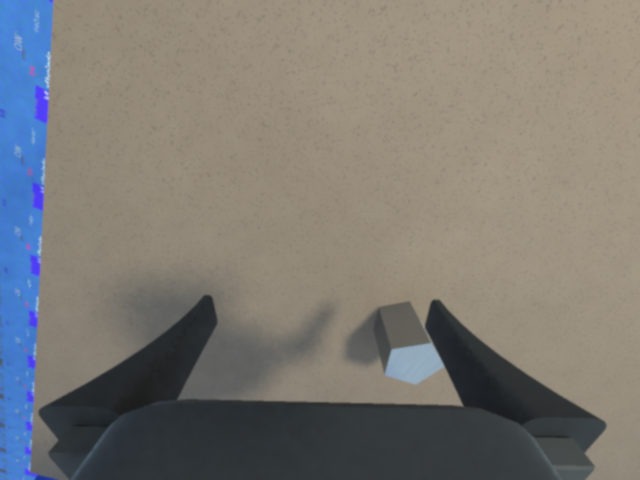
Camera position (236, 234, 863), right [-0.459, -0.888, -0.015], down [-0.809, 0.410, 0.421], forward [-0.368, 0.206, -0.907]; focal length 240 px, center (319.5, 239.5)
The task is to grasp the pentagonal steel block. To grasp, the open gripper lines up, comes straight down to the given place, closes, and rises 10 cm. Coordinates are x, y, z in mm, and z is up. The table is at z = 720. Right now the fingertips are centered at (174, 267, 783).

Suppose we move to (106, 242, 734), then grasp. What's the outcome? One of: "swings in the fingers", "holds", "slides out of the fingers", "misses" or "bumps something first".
holds
